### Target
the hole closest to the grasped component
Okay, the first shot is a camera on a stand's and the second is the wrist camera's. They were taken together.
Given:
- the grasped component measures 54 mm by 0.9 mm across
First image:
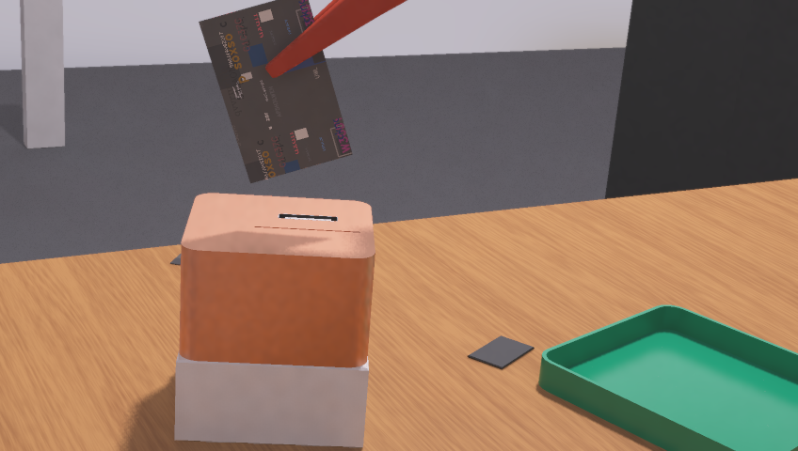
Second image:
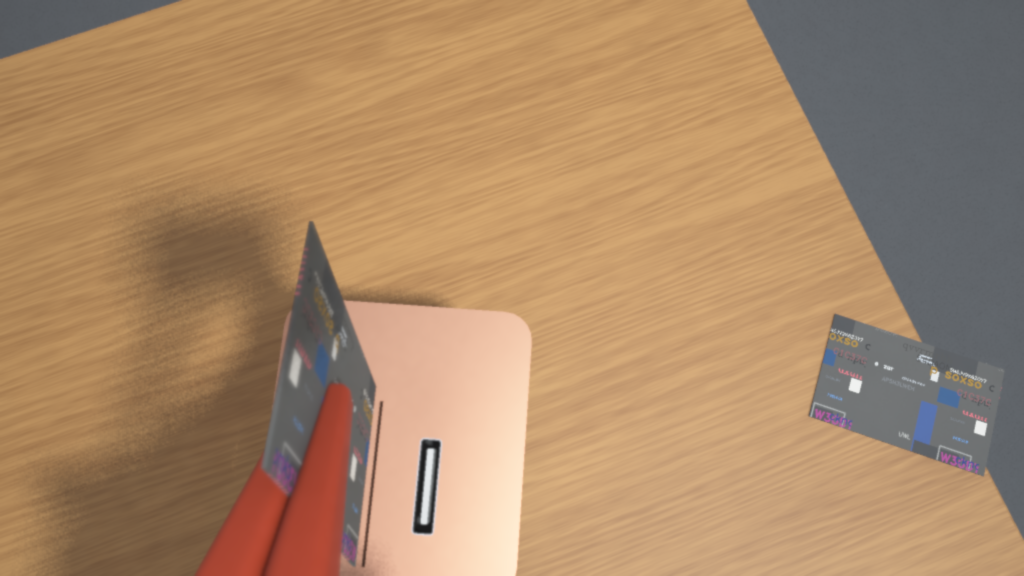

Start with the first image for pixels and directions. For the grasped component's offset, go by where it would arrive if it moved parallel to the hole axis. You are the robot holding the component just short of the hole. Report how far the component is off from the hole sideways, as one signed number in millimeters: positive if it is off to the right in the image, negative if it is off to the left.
-4.6 mm
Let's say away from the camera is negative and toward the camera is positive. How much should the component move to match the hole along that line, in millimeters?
+3.4 mm
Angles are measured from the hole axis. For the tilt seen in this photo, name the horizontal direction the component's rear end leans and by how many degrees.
Left, 19°
